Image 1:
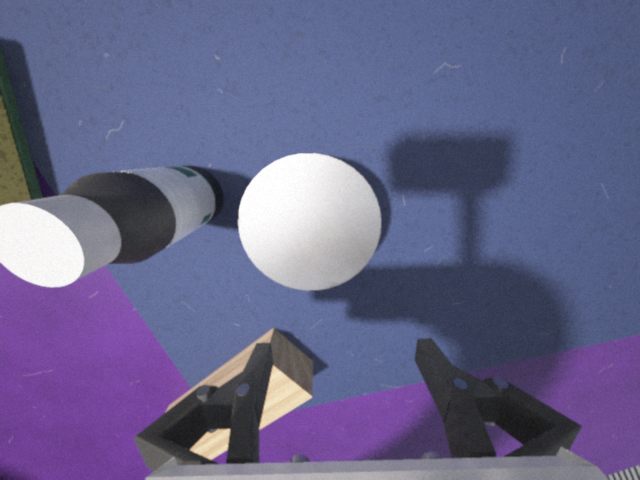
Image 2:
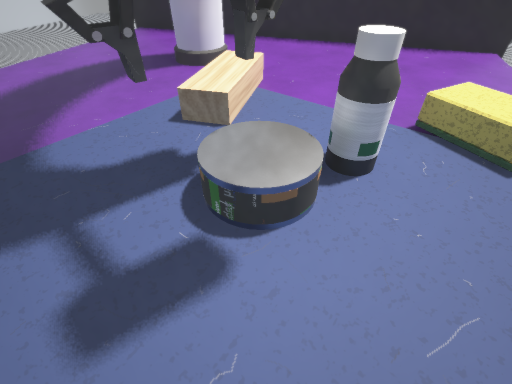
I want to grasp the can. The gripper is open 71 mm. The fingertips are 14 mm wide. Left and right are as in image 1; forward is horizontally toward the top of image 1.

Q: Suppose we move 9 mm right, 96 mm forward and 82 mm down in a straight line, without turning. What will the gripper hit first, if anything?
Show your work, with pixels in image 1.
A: Path of the gripper's tip: (343, 351) to (350, 146)
Height above the table: 79 mm to -2 mm
After 70 mm, a finger hits the can at (287, 213).
Answer: The can
